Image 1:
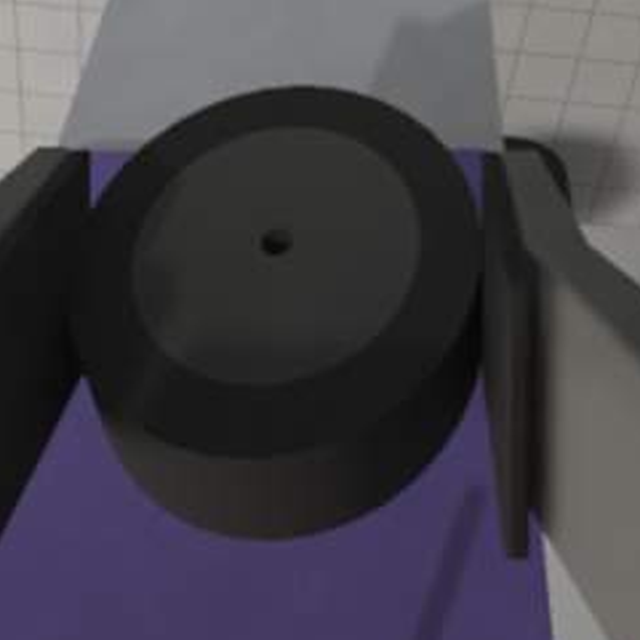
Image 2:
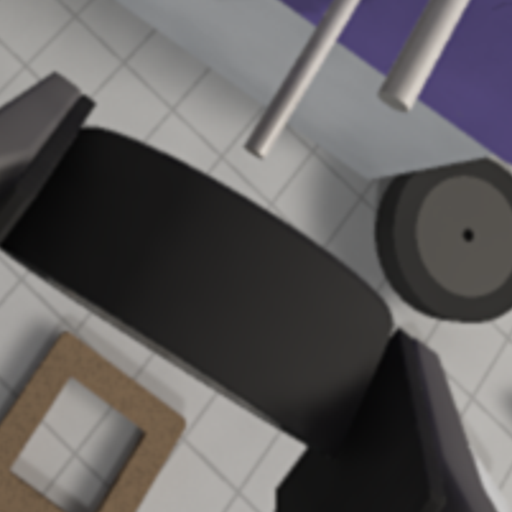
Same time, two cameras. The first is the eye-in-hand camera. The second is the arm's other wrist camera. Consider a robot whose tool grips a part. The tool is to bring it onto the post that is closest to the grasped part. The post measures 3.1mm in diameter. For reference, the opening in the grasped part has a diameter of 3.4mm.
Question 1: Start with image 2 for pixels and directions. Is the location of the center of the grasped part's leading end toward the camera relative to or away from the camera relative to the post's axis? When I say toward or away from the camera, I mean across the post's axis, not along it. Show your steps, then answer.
Image 2: leading end at (230, 223), post at (253, 152)
Image 1: leading end at (292, 328), post at (310, 331)
Let g be the gap along the axis, d the offset away from image 2's camera, and s the offset to the right in image 2
s ≈ 2.0 mm
In image 2 it looks 8.1 mm out along the axis: 0.98 g + 0.21 d = 8.1
In image 1 it looks 0.6 mm out along the axis: 0.54 g + 0.84 d = 0.6
Solving: g = 9.4 mm, d = -5.3 mm
Answer: toward

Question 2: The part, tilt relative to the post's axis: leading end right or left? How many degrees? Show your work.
Leading end at (230, 223)
10 mm back along its center line: (185, 306)
If it were straight, that would be at (182, 303)
The difference has a component of 3.7 px right
At about 9.01 px/mm, that's 3.7 / 9.01 = 0.4 mm
Its tail end leans asin(0.4 / 10) = 2° that way, so its leading end points left
Answer: 2° left

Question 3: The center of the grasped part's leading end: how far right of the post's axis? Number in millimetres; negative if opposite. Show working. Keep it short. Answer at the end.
Leading end at (230, 223), post at (253, 152)
Gap along the axis ≈ 9.4 mm
Pushed straight on, it lands at (272, 153)
Its miss has a component of 16.5 px right
Scale that way ≈ 8.17 px/mm
Offset = 16.5 / 8.17 = 2.0 mm
Answer: 2.0

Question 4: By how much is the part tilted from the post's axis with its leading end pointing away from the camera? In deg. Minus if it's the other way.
0

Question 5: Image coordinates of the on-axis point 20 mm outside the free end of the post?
(163, 301)

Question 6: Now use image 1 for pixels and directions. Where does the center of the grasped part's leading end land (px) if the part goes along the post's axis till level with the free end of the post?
(297, 377)
